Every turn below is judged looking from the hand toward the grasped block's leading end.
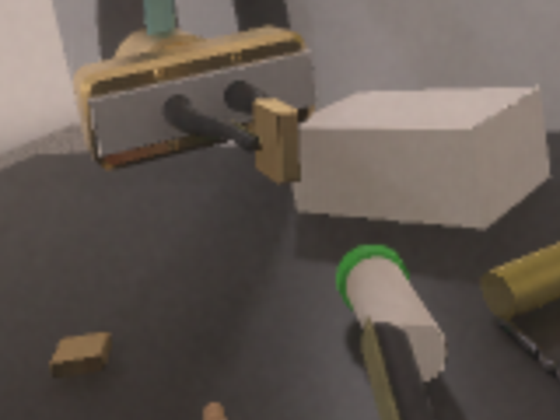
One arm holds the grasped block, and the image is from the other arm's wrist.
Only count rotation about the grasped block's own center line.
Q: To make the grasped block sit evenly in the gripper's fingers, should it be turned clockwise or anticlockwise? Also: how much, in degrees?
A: Clockwise, 7°
